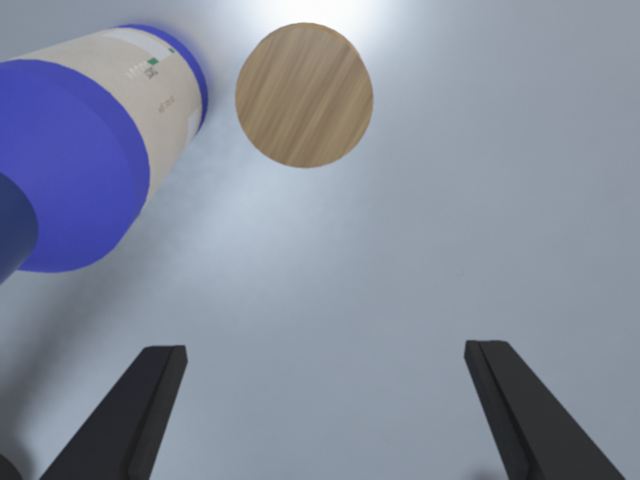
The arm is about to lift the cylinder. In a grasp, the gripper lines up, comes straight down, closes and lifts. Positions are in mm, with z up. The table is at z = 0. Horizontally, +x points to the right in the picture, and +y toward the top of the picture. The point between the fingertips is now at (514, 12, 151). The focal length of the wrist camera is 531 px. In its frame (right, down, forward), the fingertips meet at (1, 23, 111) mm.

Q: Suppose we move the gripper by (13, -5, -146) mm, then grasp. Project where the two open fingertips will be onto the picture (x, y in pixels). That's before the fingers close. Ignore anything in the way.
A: (287, 153) and (413, 150)

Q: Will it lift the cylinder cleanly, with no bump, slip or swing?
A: No.

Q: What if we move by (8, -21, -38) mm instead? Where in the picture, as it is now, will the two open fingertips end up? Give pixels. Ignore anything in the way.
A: (251, 325) and (450, 321)

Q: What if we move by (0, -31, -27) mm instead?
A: (220, 378) and (427, 375)
